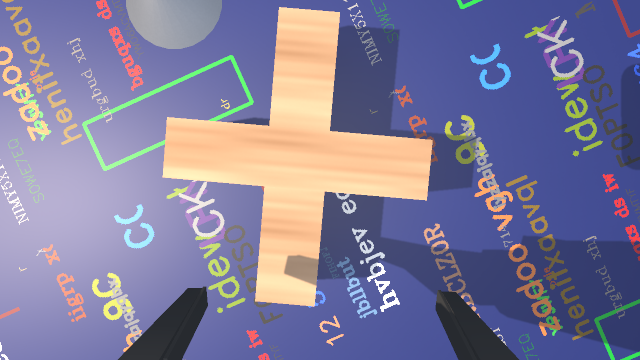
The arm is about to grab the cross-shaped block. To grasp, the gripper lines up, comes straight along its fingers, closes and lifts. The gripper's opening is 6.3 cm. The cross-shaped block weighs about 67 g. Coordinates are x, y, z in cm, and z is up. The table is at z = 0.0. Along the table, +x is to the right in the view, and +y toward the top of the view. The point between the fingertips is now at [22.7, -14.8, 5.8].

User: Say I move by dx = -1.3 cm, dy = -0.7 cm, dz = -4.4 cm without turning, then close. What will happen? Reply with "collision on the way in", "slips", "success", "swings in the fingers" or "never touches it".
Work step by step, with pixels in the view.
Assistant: Open fingertips: [208, 274] and [368, 276]
Their height above the table: 1.5 cm
Way in: clear.
The fingers overlap it by 1.7 cm from their tips.
Width at the pads: 2.1 cm
Once gripped, the pads press on it head-on.
Weight: about 67 g
Center of mass: [299, 159]
The pads can hold that.
Answer: success
